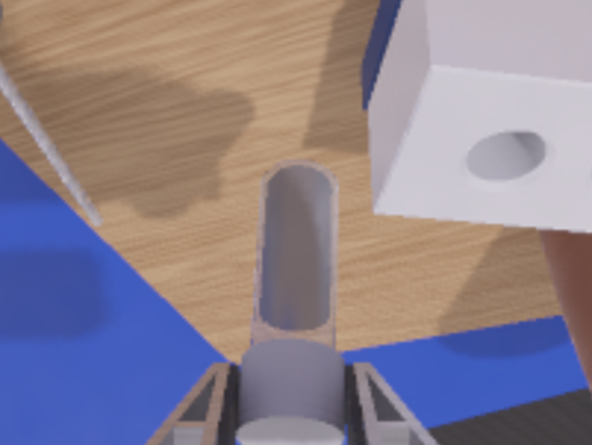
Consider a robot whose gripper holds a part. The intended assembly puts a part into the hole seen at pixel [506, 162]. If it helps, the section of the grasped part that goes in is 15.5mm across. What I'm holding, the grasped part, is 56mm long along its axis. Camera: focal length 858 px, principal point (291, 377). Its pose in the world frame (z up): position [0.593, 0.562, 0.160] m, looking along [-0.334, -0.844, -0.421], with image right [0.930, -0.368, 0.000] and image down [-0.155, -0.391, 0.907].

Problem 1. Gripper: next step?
Move the part 42.0 mm to the right and 8.8 mm away from the viewer. Then slide it straight in.

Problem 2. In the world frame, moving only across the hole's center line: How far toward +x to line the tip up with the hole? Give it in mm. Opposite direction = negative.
+39.1

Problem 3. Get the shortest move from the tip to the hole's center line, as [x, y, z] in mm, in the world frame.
[39.1, -17.6, 0.0]

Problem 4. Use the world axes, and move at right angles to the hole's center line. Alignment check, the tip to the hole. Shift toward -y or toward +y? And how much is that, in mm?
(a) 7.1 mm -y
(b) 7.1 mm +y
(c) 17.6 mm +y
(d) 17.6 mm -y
d

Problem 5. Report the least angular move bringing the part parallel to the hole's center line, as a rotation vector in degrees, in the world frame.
[2, 1, 0]

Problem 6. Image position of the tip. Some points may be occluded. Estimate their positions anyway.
(299, 181)

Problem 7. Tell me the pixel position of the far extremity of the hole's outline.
(504, 186)

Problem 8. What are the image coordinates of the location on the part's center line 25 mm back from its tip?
(295, 287)

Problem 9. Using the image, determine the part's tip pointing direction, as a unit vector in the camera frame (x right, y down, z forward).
[0.03, -0.90, 0.44]

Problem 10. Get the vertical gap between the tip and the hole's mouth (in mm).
6.4

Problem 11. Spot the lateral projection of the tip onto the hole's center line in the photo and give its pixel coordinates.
(510, 187)

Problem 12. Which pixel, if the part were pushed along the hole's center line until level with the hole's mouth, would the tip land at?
(299, 156)

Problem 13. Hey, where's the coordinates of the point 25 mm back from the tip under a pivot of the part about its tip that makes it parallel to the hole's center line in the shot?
(300, 289)
